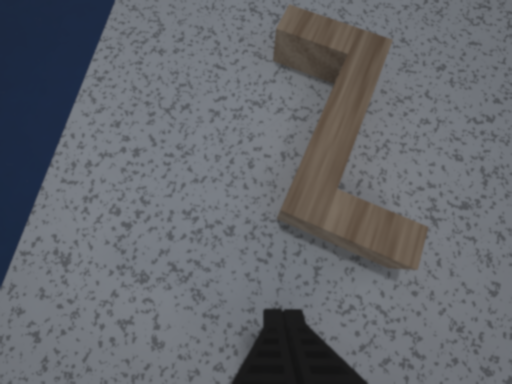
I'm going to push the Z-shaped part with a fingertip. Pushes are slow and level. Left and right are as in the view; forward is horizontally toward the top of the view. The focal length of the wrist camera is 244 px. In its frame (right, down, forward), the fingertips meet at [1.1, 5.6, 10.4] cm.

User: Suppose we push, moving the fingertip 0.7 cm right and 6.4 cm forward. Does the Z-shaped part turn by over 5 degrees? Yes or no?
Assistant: Yes

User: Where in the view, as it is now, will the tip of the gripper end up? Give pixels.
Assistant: [291, 178]

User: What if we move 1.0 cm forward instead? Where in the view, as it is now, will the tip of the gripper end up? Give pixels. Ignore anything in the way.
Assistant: [281, 297]
